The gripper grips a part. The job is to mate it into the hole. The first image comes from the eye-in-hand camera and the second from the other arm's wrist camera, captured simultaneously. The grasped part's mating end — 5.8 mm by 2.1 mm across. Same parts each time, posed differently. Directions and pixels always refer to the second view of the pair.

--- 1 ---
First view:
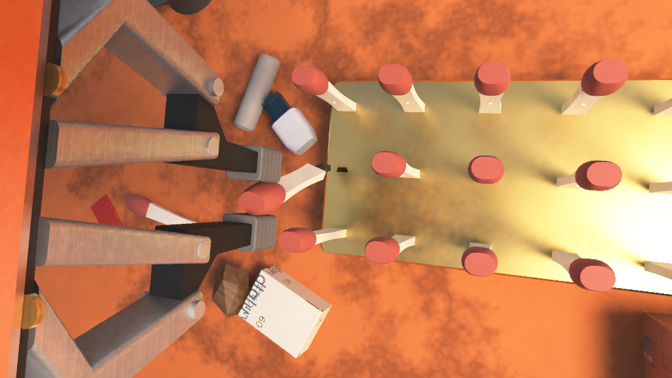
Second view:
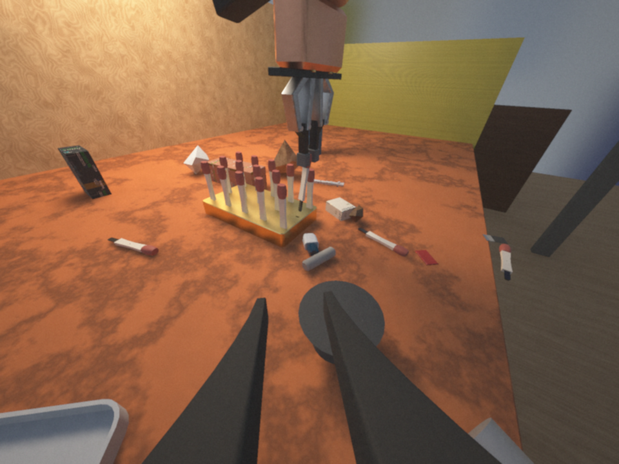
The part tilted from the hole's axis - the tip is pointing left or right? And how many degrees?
Left, 8°
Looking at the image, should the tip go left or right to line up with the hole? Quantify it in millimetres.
Left, 3.1 mm
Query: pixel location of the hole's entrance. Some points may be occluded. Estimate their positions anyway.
[297, 216]
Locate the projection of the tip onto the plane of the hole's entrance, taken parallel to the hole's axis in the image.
[299, 218]

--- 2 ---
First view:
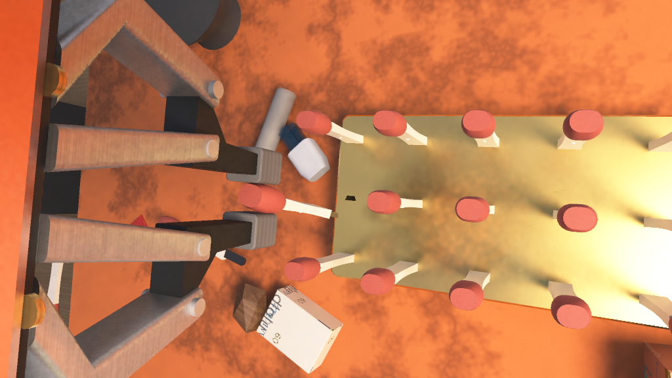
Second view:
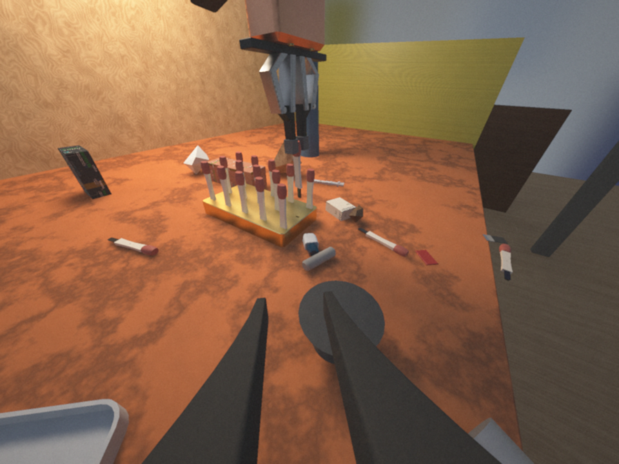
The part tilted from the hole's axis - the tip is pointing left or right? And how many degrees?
Right, 4°
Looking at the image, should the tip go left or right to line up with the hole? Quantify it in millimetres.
Left, 2.7 mm
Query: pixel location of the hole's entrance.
[297, 216]
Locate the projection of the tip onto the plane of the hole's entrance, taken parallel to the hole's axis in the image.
[299, 213]

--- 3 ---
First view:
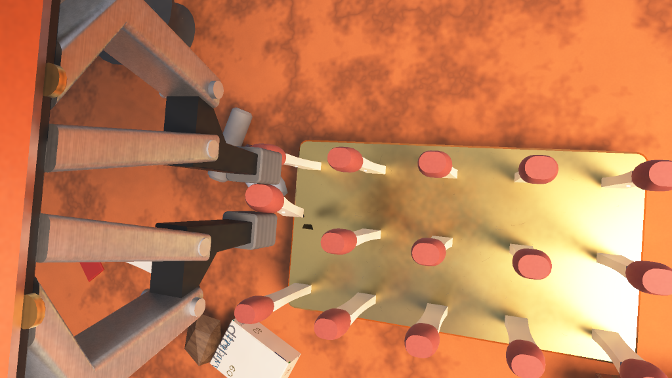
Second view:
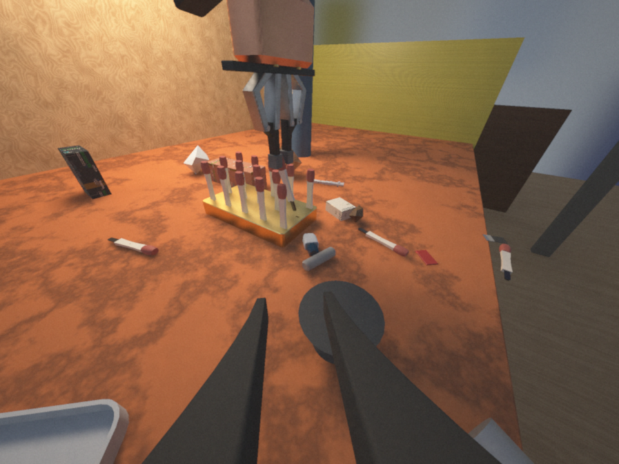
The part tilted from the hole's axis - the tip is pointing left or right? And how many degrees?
Right, 15°
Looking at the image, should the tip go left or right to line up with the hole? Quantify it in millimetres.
Right, 3.8 mm
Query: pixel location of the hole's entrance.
[297, 216]
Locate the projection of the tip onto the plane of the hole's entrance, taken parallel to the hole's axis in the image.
[294, 218]
